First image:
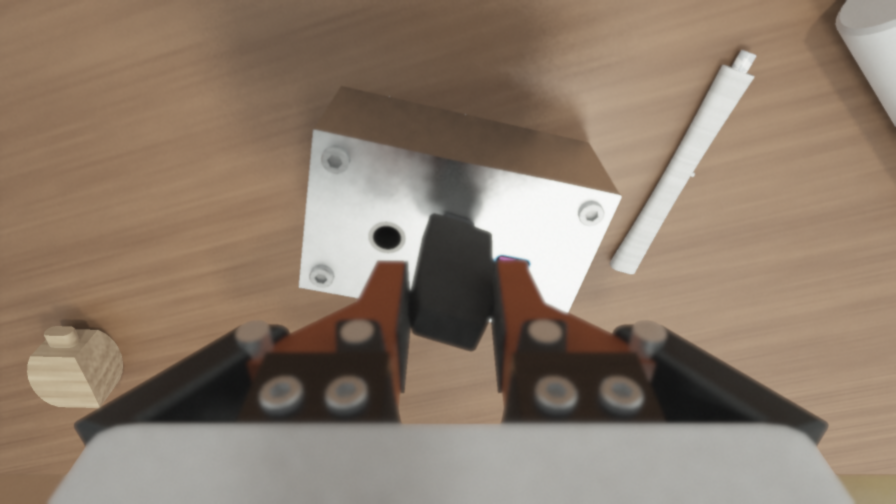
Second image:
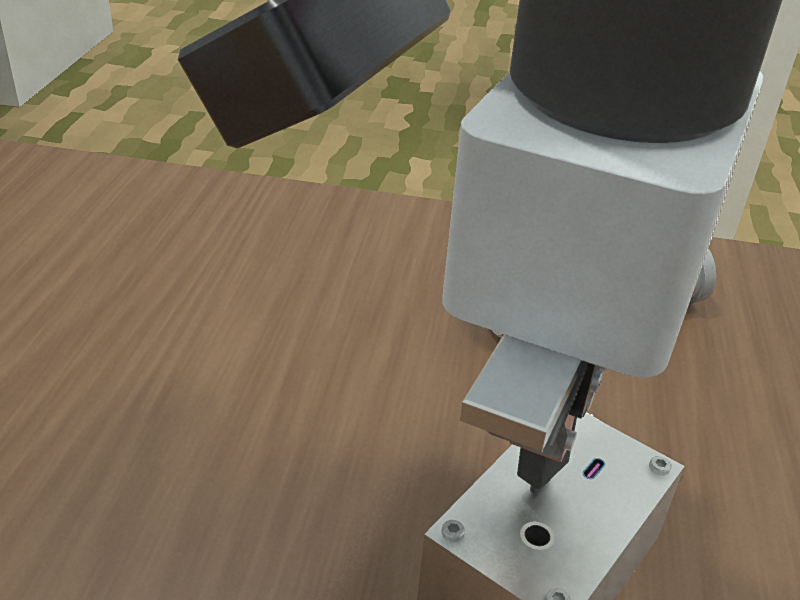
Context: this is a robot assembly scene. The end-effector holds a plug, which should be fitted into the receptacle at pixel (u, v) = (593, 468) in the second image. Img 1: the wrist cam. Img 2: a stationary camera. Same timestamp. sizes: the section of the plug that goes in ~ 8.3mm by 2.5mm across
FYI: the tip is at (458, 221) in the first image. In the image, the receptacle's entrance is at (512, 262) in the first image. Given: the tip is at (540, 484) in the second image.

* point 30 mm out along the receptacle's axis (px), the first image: (527, 347)
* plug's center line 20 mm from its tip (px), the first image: (454, 267)
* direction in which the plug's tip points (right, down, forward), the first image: [0.06, -0.52, 0.86]
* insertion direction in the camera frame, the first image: [0.00, -0.55, 0.84]
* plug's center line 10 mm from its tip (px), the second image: (544, 461)
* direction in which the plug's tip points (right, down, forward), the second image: [0.00, 0.77, 0.63]
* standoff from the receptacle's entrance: 0.4 mm
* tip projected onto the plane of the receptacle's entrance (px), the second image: (540, 485)
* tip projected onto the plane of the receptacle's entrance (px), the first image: (458, 220)

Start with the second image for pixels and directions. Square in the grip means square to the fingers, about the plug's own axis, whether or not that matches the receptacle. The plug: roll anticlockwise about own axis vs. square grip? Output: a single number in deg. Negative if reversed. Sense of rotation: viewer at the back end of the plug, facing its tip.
-19

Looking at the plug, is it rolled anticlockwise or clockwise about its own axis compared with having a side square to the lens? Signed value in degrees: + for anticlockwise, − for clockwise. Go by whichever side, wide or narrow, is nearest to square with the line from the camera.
-30

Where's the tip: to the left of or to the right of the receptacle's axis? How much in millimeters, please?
left, 13.5 mm

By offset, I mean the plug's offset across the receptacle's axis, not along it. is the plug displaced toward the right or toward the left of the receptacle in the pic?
toward the left

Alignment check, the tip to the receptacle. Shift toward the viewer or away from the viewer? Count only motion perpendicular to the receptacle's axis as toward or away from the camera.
away

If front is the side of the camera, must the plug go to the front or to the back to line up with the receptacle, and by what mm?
To the back, 12.3 mm.

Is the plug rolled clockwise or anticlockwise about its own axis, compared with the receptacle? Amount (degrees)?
clockwise, 6°

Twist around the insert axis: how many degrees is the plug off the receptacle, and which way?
6°, clockwise

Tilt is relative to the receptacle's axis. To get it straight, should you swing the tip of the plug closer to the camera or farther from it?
closer

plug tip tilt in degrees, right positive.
2

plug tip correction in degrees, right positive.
-2

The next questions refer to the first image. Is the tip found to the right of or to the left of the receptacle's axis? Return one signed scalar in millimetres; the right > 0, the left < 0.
-12.1

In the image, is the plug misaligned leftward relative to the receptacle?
Yes
